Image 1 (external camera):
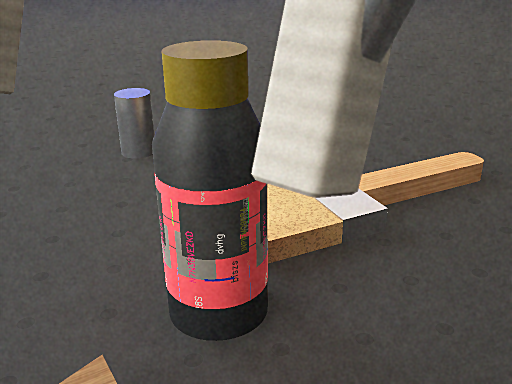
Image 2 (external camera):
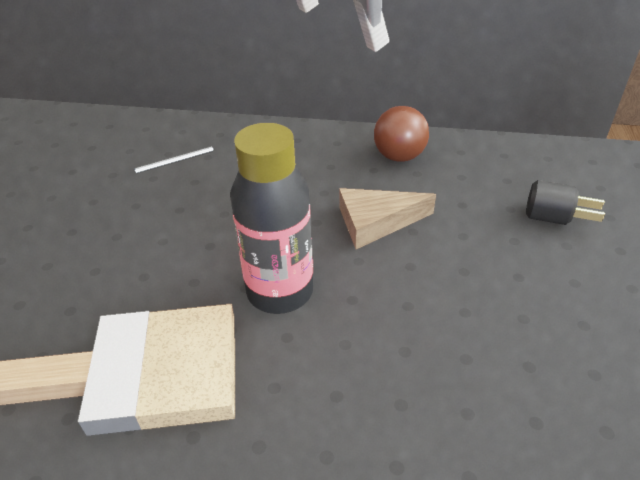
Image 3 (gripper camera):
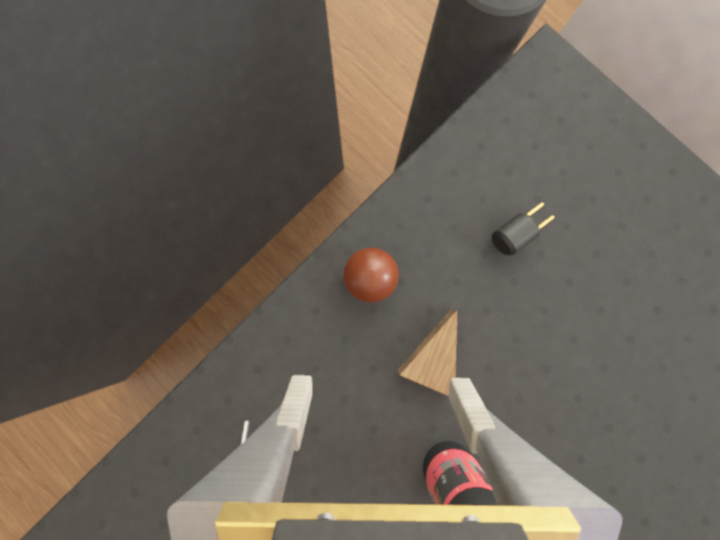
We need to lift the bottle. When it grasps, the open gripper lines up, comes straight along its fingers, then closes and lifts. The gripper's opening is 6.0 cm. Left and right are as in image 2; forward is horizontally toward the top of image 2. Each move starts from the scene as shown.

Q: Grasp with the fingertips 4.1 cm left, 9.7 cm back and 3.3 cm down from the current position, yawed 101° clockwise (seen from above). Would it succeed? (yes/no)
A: yes

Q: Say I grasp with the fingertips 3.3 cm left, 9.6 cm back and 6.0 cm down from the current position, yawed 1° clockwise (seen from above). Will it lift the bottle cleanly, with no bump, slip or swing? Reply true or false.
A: true

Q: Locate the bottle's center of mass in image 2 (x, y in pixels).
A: (273, 229)

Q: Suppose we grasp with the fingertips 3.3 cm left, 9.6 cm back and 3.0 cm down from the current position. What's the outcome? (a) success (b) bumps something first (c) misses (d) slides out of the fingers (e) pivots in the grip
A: a

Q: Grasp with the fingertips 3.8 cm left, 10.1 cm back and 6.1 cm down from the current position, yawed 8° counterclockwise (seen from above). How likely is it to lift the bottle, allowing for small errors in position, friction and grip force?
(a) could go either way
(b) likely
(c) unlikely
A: b

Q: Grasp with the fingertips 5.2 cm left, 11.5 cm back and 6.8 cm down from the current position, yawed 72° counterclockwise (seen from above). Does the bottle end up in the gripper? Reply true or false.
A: false

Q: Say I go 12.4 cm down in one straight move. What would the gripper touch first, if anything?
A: The triangular wooden block

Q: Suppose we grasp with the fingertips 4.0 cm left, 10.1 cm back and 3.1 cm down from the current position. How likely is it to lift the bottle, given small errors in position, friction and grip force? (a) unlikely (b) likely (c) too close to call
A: b
